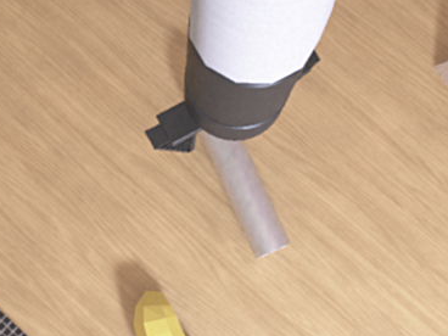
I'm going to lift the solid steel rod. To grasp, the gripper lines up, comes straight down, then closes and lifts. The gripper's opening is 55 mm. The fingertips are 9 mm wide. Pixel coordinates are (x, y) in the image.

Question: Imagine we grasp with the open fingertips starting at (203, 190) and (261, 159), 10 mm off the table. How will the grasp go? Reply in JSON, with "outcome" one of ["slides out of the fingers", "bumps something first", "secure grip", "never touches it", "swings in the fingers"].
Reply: {"outcome": "secure grip"}
